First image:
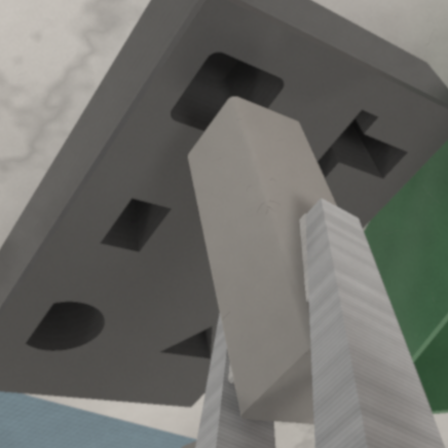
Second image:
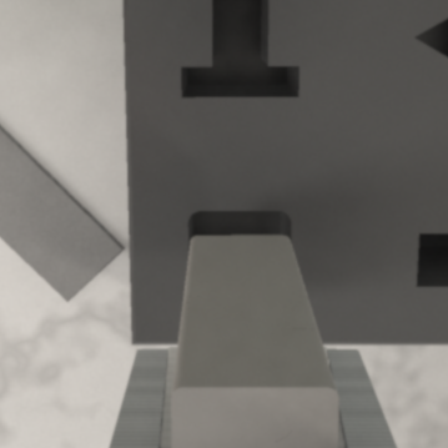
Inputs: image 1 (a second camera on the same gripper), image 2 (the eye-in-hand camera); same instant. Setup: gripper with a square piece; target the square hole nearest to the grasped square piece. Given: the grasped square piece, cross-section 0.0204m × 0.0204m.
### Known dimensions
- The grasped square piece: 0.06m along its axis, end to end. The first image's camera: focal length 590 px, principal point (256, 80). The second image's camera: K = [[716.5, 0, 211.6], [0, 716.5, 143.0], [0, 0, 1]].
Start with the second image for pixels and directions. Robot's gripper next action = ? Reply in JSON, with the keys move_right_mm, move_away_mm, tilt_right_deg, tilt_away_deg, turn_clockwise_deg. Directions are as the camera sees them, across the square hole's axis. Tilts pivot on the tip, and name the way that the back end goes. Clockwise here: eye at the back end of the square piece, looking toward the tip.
{"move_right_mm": 0.2, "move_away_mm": 0.8, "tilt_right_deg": 0, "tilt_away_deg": 0, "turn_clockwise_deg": 0}
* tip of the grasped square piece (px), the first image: (244, 140)
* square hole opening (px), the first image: (227, 99)
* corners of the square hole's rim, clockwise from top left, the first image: (213, 48), (288, 81), (240, 144), (166, 117)
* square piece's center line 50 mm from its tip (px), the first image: (307, 333)
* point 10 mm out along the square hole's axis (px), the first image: (235, 124)
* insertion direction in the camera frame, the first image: [-0.23, -0.58, 0.78]
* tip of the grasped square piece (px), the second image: (240, 283)
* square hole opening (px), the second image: (239, 260)
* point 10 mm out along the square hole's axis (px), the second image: (240, 276)
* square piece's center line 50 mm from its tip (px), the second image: (251, 420)
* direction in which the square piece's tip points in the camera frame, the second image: [0.01, -0.18, 0.98]
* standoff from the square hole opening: 16.0 mm
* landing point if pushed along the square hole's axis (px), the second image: (238, 256)
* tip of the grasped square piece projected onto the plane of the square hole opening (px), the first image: (230, 99)
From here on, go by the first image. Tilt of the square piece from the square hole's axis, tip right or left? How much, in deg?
0.0°
